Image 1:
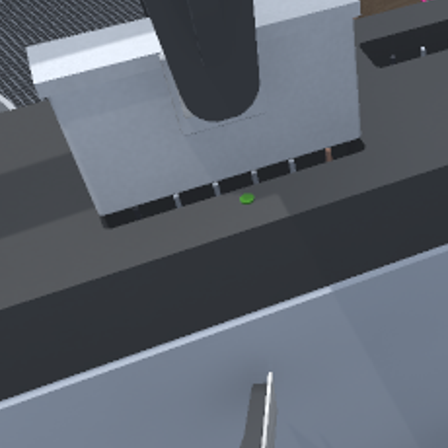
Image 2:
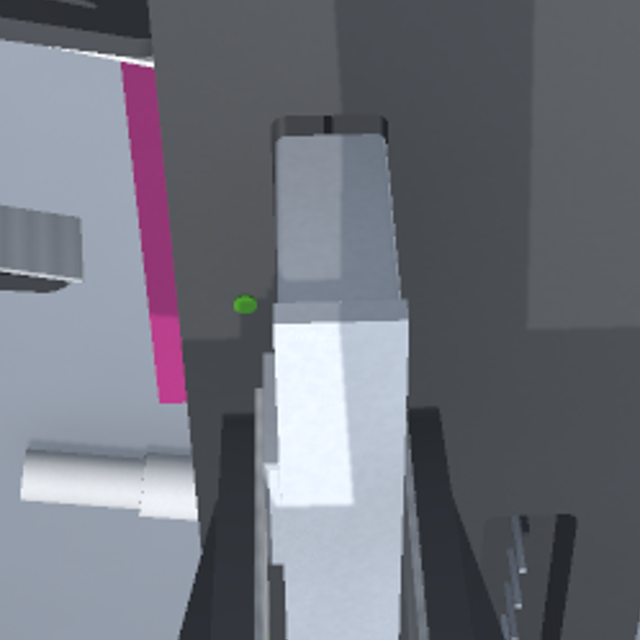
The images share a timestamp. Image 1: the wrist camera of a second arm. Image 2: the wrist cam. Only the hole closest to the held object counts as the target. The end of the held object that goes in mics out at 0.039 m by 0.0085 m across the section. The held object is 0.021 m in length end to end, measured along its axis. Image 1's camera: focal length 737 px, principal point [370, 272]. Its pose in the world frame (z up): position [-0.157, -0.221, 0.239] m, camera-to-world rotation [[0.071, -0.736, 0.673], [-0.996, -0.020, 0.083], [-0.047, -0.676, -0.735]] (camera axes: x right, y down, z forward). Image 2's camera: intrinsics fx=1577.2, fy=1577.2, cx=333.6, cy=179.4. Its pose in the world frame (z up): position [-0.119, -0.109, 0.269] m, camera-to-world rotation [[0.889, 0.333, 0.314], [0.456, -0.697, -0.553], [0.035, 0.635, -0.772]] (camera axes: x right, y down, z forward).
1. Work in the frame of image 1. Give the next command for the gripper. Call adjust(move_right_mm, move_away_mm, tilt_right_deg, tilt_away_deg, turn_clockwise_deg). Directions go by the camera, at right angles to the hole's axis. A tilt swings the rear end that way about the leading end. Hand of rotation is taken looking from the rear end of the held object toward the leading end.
adjust(0.2, 0.0, 0, 0, 0)
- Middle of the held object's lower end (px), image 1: [228, 159]
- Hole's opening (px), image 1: [232, 170]
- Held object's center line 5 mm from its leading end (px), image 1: [222, 131]
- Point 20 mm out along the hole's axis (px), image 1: [204, 48]
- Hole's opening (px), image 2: [331, 299]
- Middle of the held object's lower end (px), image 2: [332, 314]
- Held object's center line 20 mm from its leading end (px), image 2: [341, 501]
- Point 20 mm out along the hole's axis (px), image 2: [340, 481]
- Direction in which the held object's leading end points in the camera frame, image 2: [-0.03, -0.63, 0.77]
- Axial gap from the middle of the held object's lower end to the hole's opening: 2.0 mm
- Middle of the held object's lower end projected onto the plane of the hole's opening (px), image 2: [331, 298]
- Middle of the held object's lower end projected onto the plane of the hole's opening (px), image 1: [231, 170]
